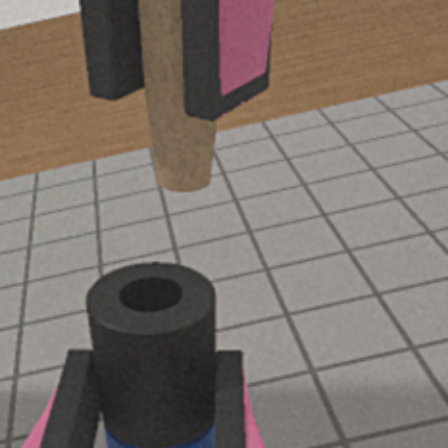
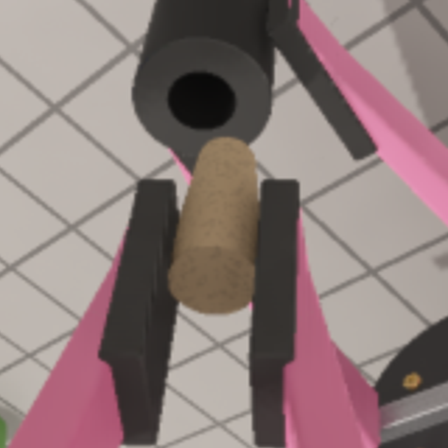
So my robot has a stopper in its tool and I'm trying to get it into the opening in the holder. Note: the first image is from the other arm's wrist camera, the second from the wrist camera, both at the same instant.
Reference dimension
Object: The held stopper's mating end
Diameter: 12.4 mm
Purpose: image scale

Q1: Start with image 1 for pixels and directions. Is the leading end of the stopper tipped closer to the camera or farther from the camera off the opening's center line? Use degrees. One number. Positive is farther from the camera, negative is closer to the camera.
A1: -1

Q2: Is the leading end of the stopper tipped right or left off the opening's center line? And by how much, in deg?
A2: 1° left

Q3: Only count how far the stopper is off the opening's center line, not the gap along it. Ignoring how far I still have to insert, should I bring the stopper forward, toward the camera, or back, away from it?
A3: I should bring it back.

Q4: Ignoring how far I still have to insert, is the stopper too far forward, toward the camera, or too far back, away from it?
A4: It's too far forward.
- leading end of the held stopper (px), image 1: (184, 181)
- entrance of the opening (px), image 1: (150, 294)
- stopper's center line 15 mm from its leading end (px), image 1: (182, 94)
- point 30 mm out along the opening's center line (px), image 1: (139, 149)
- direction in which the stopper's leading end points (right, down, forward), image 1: [0.00, 0.78, 0.63]
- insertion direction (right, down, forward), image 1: [0.02, 0.77, 0.64]
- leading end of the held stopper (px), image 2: (227, 161)
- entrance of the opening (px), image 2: (201, 101)
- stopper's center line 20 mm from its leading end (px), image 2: (218, 237)
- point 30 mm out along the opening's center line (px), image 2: (185, 199)
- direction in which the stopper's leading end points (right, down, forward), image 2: [0.04, -0.62, 0.78]
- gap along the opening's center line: 24 mm
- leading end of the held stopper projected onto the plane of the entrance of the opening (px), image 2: (236, 84)
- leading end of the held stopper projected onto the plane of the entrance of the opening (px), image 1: (188, 294)
